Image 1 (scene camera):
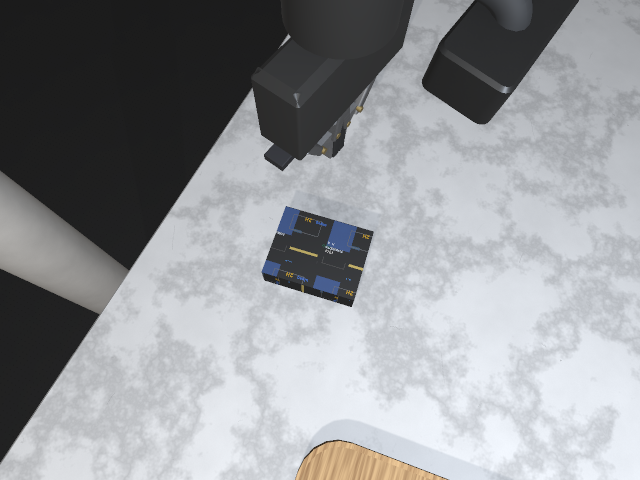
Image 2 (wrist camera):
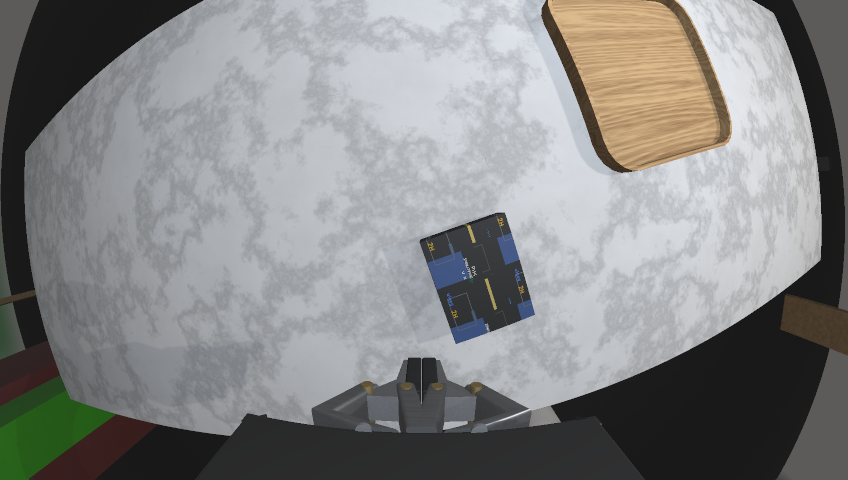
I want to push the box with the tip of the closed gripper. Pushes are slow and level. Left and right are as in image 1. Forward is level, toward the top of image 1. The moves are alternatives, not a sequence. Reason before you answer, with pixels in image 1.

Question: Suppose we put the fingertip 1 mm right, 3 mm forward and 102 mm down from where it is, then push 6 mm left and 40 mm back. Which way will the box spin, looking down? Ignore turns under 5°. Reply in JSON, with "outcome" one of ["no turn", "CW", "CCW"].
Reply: Center of mass: (318, 256)
Path: (326, 203) to (320, 242)
Looking along the push, its line passes 1 mm right of the center of mass.
That leaves almost no lever to turn it.
Answer: {"outcome": "no turn"}

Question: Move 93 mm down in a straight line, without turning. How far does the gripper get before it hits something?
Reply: Path of the gripper's tip: (330, 146) to (326, 201)
Height above the table: 121 mm to 27 mm
Nothing is in the way.
Answer: All the way

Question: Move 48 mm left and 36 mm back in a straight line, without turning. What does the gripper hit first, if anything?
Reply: Path of the gripper's tip: (330, 146) to (262, 190)
Height above the table: 121 mm to 121 mm
Nothing is in the way.
Answer: Nothing

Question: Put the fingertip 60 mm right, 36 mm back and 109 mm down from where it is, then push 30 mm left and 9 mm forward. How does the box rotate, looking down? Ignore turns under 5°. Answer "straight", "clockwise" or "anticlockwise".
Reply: Center of mass: (318, 256)
Path: (390, 244) to (357, 235)
Looking along the push, its line passes 32 mm right of the center of mass.
Pushing on the right turns it counterclockwise.
Answer: anticlockwise

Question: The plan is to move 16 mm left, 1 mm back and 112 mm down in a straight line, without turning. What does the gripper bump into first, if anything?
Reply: Path of the gripper's tip: (330, 146) to (309, 210)
Height above the table: 121 mm to 9 mm
After 97 mm, a finger hits the box at (310, 213).
Answer: The box

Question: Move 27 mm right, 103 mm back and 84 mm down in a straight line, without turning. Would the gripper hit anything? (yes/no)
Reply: Path of the gripper's tip: (330, 146) to (359, 309)
Height above the table: 121 mm to 37 mm
Nothing is in the way.
Answer: no

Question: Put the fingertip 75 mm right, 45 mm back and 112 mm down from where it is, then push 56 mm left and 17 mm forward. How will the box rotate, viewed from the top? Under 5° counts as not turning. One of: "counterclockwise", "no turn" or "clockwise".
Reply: Center of mass: (318, 256)
Path: (405, 254) to (345, 237)
Looking along the push, its line passes 28 mm right of the center of mass.
Pushing on the right turns it counterclockwise.
Answer: counterclockwise
